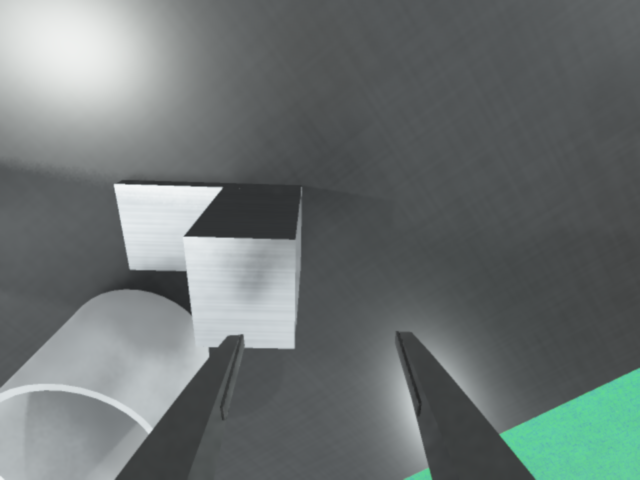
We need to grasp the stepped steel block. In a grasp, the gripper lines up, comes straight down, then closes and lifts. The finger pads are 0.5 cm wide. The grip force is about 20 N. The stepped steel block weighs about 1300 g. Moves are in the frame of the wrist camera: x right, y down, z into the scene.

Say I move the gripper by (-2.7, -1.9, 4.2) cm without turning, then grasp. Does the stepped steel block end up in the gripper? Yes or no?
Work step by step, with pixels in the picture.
Open fingertips: (204, 275) and (320, 273)
Their height above the table: 4.3 cm
Way in: clear.
The fingers overlap it by 3.1 cm from their tips.
Width at the pads: 4.0 cm
Once gripped, the pads press on it head-on.
Weight: about 1300 g
Center of mass: (242, 250), 1.1 cm horizontally from the middle of where it's gripped
The pads can hold that.
Answer: Yes
